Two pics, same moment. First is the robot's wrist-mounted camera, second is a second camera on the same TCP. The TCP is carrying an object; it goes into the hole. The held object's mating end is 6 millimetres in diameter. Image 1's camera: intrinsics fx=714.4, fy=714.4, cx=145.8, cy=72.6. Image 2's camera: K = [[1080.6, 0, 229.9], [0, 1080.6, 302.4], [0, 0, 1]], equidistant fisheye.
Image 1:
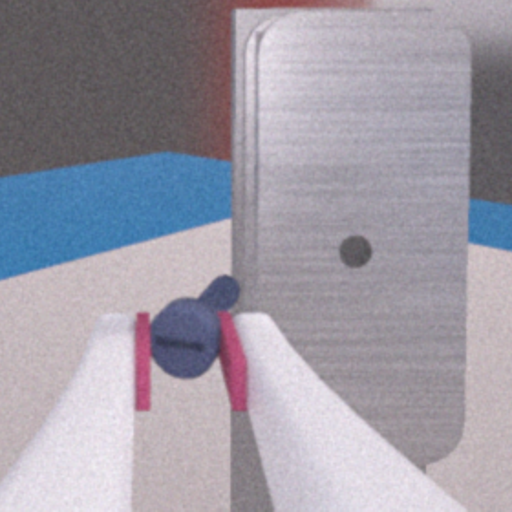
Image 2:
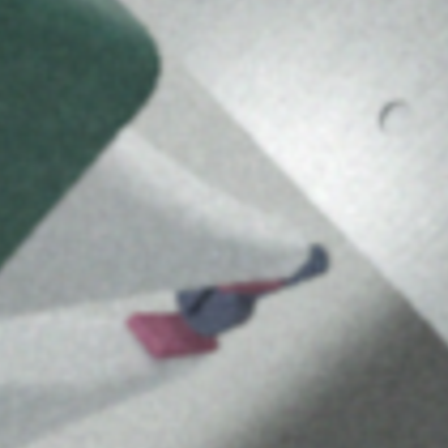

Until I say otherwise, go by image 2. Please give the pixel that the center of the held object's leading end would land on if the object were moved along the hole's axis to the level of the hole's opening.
(318, 259)

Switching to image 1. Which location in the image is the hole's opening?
(355, 251)

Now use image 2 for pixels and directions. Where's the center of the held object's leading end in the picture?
(316, 259)

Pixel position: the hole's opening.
(397, 119)

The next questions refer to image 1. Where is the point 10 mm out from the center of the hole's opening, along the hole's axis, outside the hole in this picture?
(371, 267)

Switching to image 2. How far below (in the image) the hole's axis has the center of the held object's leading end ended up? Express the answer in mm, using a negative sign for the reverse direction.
23

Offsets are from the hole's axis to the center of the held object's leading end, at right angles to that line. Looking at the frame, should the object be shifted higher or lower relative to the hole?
Higher

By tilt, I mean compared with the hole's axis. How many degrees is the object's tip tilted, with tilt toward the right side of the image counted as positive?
16°

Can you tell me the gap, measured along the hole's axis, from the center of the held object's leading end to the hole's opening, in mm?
1 mm

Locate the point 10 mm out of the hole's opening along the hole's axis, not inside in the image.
(385, 111)

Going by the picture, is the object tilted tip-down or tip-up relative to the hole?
tip-up

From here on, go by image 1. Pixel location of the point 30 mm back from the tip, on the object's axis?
(183, 340)

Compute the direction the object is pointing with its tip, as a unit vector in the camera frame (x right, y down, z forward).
[0.33, 0.01, 0.94]

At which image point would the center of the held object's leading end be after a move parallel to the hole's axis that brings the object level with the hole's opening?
(225, 287)

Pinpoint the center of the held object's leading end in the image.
(226, 289)

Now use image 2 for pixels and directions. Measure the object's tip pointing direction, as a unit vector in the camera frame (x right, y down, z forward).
[0.58, -0.22, 0.78]
